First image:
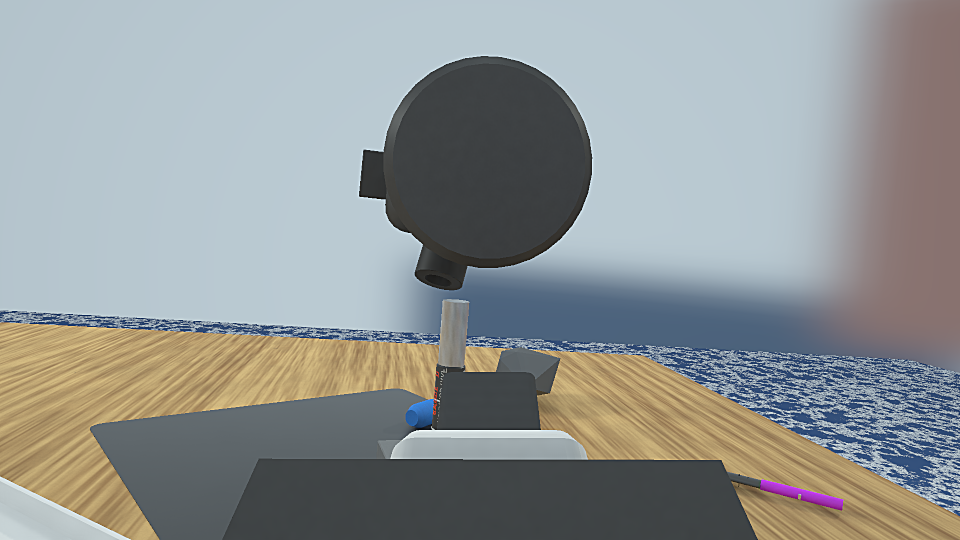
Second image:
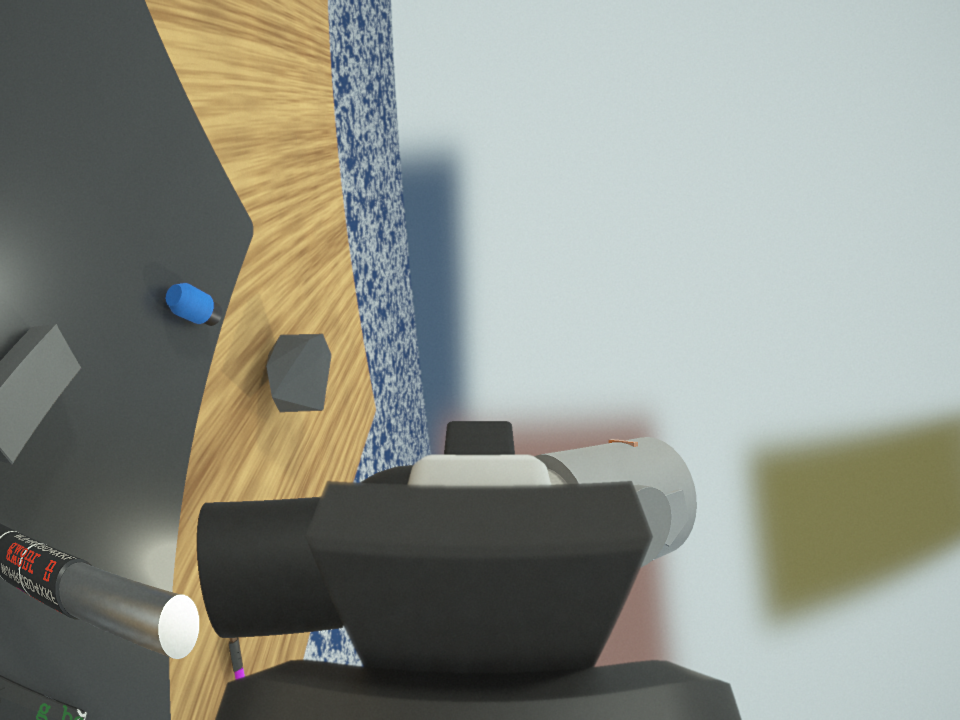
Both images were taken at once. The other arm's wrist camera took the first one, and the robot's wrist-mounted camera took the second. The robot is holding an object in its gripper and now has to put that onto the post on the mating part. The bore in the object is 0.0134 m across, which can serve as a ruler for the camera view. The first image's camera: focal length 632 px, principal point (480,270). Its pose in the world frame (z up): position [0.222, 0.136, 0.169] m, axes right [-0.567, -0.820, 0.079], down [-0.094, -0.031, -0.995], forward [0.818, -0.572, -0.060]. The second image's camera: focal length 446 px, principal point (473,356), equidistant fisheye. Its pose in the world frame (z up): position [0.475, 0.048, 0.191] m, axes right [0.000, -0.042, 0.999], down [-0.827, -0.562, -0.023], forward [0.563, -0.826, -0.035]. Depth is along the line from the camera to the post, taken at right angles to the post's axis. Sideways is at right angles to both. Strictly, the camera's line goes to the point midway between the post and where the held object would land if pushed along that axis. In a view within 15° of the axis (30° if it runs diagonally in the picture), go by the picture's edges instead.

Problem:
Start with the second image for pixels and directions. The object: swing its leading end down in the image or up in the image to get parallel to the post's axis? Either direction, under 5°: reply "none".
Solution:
up
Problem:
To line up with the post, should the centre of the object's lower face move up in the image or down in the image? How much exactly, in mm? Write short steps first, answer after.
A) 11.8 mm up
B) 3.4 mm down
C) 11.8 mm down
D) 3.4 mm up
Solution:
Leading end at (212,570), post at (179,627)
Gap along the axis ≈ 8.2 mm
Pushed straight on, it lands at (177,562)
Its miss has a component of 62.2 px up in the image
Scale that way ≈ 5.29 px/mm
Offset = 62.2 / 5.29 = 11.8 mm
Final answer: C
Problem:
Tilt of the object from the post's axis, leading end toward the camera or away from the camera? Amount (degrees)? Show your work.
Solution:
If it were straight, the object would be seen about 56° from end-on
It's seen about 79° from end-on
Its back end leans 79 - 56 = 23° away from the camera, so its leading end points toward the camera
Final answer: toward, 23°
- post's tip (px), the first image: (456,300)
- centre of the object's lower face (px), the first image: (438,280)
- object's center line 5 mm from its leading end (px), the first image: (440,271)
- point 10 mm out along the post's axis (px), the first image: (457,279)
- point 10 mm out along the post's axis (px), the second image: (224,639)
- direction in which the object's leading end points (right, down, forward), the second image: [-0.91, 0.02, -0.41]
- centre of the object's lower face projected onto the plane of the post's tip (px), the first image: (436,297)
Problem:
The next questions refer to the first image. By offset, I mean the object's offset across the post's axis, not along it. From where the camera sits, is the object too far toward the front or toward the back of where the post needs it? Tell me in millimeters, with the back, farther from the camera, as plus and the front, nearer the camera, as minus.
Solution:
+8.3 mm
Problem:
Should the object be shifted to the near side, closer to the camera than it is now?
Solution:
Yes
